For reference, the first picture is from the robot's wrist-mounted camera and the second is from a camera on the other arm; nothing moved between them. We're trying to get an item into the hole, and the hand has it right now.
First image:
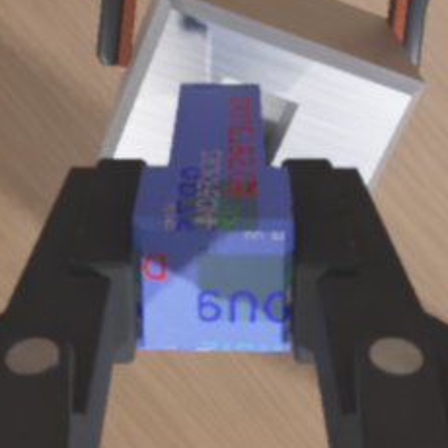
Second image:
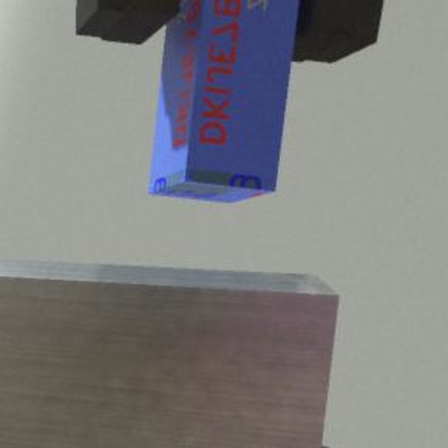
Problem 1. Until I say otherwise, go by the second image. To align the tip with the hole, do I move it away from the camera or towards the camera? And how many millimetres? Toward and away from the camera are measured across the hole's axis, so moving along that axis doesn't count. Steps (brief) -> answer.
The second image: tip at [208, 193], hole at [151, 272]
The first image: tip at [220, 119], hole at [246, 125]
Let g be the gap along the axis, d the offset away from the second image's camera, and s the offset to the right in the second image
s ≈ 6.7 mm
In the second image it looks 11.0 mm out along the axis: 1.0 g - 0.05 d = 11.0
In the first image it looks -1.2 mm out along the axis: 0.43 g + 0.8 d - 0.42 s = -1.2
Solving: g = 10.8 mm, d = -3.8 mm
Answer: 3.8 mm away
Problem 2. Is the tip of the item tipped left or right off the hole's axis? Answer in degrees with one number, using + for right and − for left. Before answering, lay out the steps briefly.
Tip at [208, 193]
20 mm back along its center line: [226, 41]
If it were straight, that would be at [223, 40]
The difference has a component of 2.8 px right
At about 7.86 px/mm, that's 2.8 / 7.86 = 0.4 mm
Its rear end leans asin(0.4 / 20) = 1° that way, so its tip points left
Answer: -1
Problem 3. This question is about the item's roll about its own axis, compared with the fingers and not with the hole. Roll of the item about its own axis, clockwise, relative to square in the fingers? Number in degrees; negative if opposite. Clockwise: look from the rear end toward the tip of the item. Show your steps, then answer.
Across its tip, its midline runs from [165, 188] to [251, 197]
Square in the fingers, that would run from [165, 188] to [251, 197]
So it's rolled about 0°
Answer: 0
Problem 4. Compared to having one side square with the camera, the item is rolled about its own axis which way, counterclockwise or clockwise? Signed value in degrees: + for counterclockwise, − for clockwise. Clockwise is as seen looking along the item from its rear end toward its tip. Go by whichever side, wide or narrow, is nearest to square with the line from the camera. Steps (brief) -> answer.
Across its tip, its midline runs from [165, 188] to [251, 197]
Square to the camera, that would run from [161, 191] to [257, 194]
So it's rolled about 24° counterclockwise
Answer: 24
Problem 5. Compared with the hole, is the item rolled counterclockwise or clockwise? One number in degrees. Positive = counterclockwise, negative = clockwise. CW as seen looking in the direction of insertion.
21
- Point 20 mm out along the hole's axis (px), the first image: [251, 183]
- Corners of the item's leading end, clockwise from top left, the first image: [180, 82], [260, 83], [258, 155], [181, 154]
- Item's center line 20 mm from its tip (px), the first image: [217, 184]
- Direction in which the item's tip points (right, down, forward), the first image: [0.02, -0.33, 0.94]
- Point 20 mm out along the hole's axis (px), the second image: [164, 130]
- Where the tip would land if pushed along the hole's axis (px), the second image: [200, 273]
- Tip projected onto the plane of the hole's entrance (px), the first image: [219, 92]
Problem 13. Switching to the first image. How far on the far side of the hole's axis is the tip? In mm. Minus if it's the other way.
-6.5
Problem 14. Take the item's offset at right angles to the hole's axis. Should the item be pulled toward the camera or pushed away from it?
pushed
